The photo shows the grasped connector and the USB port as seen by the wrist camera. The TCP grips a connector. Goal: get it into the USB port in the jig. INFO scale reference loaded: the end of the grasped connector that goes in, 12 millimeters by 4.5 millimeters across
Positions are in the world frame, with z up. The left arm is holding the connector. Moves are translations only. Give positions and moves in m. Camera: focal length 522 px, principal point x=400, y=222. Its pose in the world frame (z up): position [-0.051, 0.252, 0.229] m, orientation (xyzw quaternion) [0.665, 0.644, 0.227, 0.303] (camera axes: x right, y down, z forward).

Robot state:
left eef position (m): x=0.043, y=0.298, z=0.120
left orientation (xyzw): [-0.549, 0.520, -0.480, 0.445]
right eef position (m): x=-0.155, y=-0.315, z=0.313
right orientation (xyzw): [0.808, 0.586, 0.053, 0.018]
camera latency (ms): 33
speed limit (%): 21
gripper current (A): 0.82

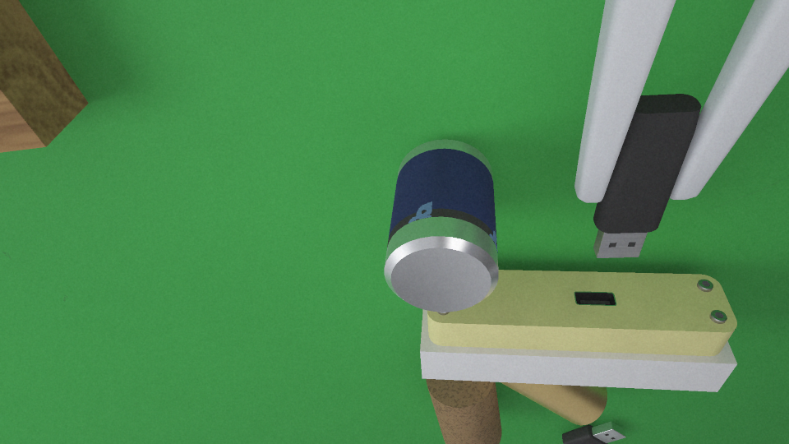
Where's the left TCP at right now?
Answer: x=0.043, y=0.298, z=0.120
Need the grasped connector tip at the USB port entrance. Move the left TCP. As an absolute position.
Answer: x=0.071, y=0.298, z=0.115
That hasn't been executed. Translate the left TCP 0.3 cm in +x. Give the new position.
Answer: x=0.046, y=0.298, z=0.120
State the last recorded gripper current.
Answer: 0.82 A
